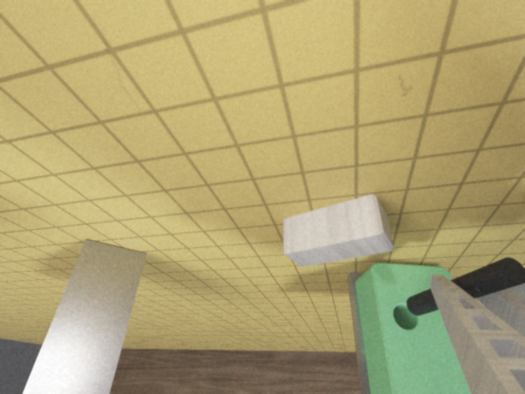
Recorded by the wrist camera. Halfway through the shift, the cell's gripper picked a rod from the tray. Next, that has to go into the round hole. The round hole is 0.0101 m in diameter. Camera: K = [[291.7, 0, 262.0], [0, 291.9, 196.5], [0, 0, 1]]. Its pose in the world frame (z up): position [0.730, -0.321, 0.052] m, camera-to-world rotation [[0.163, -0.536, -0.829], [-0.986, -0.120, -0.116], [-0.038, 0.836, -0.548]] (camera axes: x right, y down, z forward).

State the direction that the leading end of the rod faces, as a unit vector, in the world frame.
[-1.00, 0.03, 0.00]

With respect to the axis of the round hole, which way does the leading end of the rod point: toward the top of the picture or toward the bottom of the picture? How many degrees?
3° up

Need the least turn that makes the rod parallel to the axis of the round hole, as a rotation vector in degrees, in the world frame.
[0, 0, 7]

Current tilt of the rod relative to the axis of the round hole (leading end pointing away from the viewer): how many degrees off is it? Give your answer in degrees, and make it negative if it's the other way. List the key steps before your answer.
If it were straight, the rod would be seen about 33° from end-on
It's seen about 39° from end-on
Its tail end leans 39 - 33 = 6° away from the viewer, so its leading end points toward the viewer
Final answer: -6

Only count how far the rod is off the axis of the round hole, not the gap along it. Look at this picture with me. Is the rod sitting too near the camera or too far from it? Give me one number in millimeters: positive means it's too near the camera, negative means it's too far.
-2.3 mm

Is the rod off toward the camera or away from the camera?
away from the camera

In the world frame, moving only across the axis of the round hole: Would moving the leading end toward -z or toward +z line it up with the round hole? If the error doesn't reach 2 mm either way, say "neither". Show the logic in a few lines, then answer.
Move toward the bottom of the picture ≈ 2.1 mm, along [0.03, -0.38, 0.92]
Move away from the viewer ≈ -2.3 mm, along [0.08, -0.92, -0.38]
z: 2.1 × 0.92 + -2.3 × -0.38 = 2.8 mm
Final answer: +z

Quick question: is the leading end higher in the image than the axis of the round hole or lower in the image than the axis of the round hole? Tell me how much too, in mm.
2.1 mm higher

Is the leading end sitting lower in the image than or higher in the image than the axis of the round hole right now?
higher

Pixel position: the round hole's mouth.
[405, 316]

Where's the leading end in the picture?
[415, 305]

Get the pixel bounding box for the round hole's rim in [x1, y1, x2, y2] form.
[393, 304, 417, 329]

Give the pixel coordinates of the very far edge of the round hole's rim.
[415, 312]

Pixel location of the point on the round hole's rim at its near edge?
[395, 320]

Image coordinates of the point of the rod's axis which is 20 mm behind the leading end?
[451, 293]

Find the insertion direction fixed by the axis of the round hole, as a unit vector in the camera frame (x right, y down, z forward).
[-0.08, 0.54, 0.84]

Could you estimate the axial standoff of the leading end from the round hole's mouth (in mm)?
6.6

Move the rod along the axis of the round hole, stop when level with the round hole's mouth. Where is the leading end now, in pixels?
[407, 309]

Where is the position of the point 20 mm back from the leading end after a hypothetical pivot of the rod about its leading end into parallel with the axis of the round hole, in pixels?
[444, 292]
